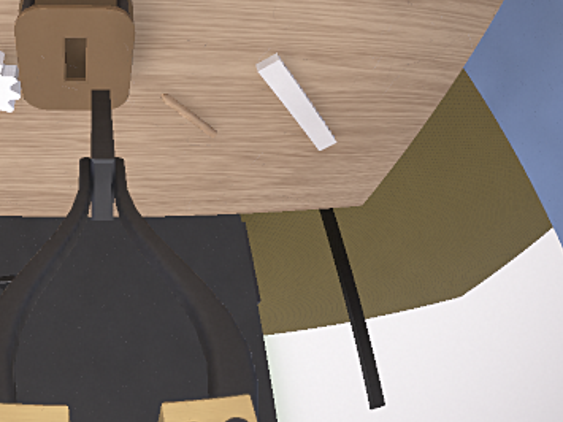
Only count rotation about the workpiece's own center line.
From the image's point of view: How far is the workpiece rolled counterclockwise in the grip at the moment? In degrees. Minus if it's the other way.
0
